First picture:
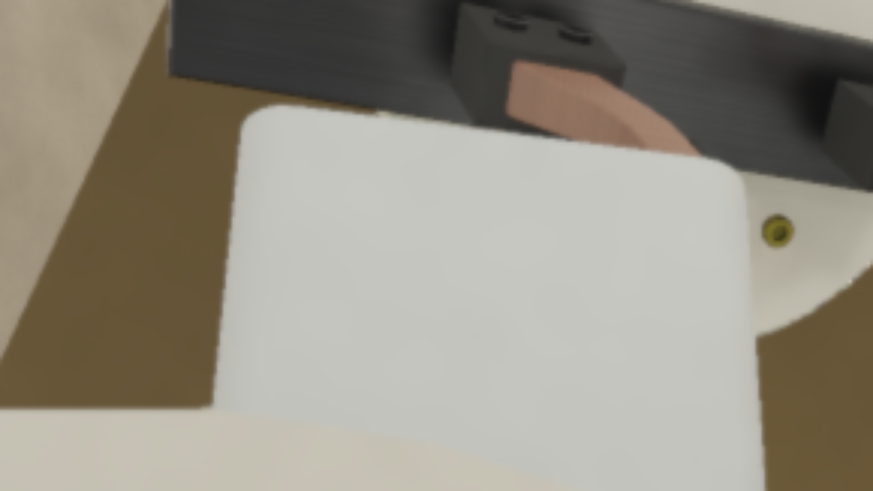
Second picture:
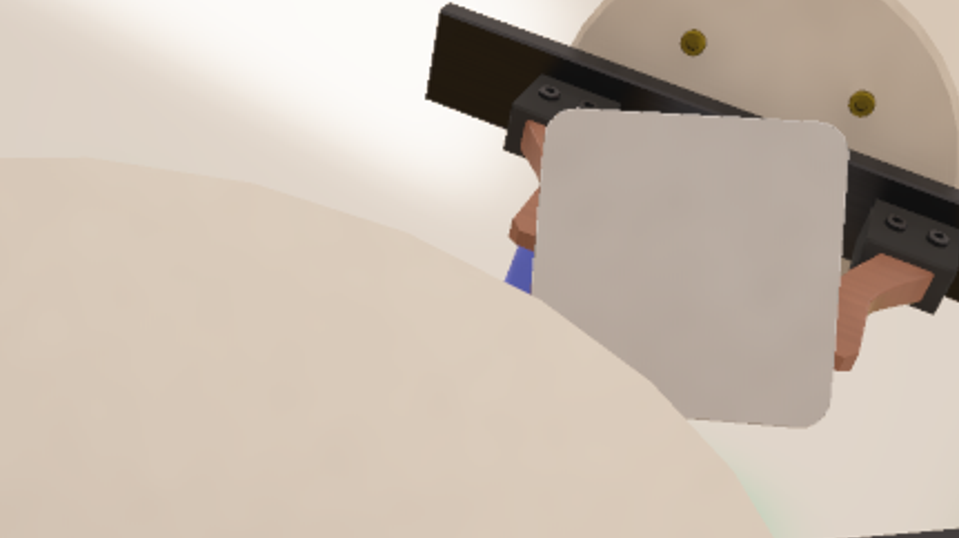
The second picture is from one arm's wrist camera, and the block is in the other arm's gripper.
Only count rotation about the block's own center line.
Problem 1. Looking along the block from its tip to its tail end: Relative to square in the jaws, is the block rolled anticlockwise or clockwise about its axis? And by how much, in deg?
17.4° anticlockwise
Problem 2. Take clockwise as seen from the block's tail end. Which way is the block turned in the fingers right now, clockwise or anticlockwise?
clockwise
